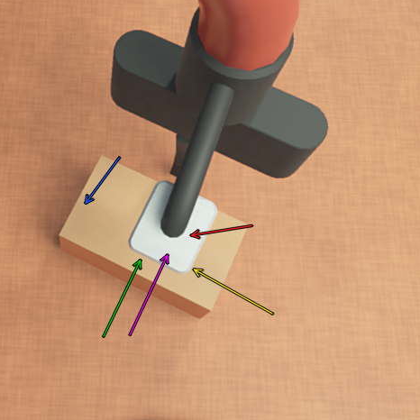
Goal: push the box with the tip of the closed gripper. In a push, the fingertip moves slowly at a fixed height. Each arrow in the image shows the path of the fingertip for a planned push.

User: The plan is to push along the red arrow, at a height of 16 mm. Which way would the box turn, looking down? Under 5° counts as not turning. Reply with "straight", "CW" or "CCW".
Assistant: CW
